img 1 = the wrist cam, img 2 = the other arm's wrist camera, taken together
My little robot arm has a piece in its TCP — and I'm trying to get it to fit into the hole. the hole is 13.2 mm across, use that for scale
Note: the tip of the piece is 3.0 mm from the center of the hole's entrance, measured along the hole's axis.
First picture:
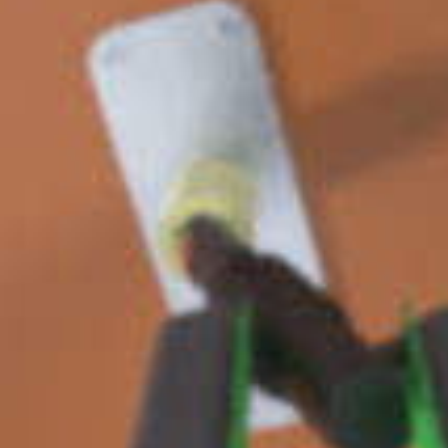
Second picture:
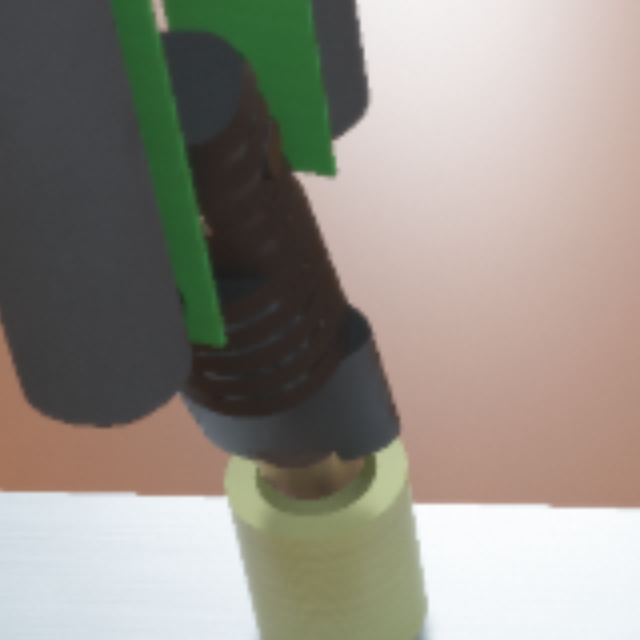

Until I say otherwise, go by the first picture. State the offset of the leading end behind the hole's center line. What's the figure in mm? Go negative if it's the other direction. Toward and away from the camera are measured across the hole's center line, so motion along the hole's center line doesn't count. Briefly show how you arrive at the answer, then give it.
The first picture: leading end at (203, 250), hole at (206, 243)
The second picture: leading end at (312, 449), hole at (316, 472)
Let g be the gap along the axis, d the offset away from the first picture's camera, and s the offset to the right in the first picture
s ≈ -0.3 mm
In the first picture it looks 1.5 mm out along the axis: 0.43 g + 0.9 d = 1.5
In the second picture it looks 2.4 mm out along the axis: 0.72 g + 0.48 d - 0.5 s = 2.4
Solving: g = 3.0 mm, d = 0.3 mm
Answer: 0.3

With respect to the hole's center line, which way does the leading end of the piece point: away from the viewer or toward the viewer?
away

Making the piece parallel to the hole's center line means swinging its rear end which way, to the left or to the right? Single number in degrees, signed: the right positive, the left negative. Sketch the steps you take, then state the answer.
Leading end at (203, 250)
50 mm back along its center line: (300, 349)
If it were straight, that would be at (176, 392)
The difference has a component of 114.7 px to the right
At about 6.67 px/mm, that's 114.7 / 6.67 = 17.2 mm
Its rear end leans asin(17.2 / 50) = 20° that way, so its leading end points to the left
Answer: -20
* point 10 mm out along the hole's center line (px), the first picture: (201, 265)
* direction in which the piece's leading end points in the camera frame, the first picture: [-0.39, -0.16, 0.91]
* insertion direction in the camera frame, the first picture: [-0.02, -0.28, 0.96]
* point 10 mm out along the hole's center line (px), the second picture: (303, 405)
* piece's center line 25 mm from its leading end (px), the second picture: (265, 351)
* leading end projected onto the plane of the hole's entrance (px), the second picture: (316, 469)
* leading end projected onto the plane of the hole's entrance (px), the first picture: (204, 244)
